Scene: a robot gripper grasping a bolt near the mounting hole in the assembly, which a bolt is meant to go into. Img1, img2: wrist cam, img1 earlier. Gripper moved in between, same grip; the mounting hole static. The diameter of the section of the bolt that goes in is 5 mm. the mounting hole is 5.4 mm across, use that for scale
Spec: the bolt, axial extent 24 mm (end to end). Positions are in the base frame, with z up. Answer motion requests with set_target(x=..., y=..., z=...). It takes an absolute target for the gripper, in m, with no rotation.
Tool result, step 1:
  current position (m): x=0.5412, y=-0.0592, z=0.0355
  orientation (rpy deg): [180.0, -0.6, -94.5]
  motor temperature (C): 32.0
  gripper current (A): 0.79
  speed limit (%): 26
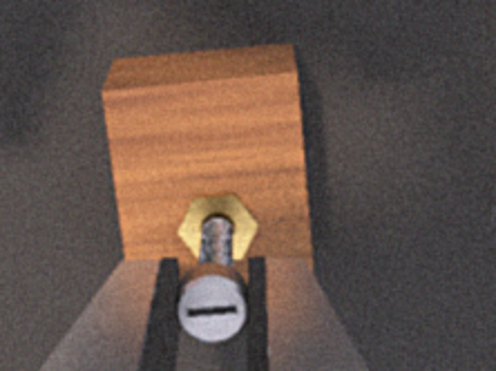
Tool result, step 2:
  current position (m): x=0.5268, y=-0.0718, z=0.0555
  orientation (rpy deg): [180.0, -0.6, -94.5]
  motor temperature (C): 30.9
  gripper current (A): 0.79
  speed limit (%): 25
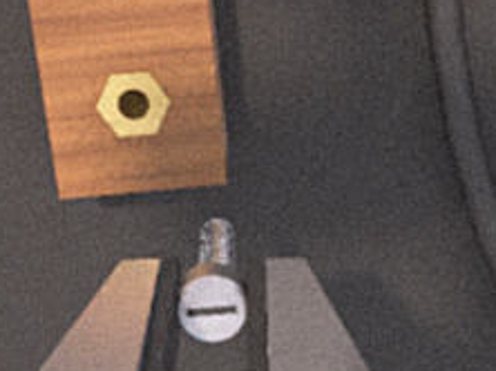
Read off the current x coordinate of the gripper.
0.5268

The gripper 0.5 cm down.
set_target(x=0.5268, y=-0.0718, z=0.0505)

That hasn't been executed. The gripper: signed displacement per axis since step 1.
x=-0.0144, y=-0.0126, z=0.0200
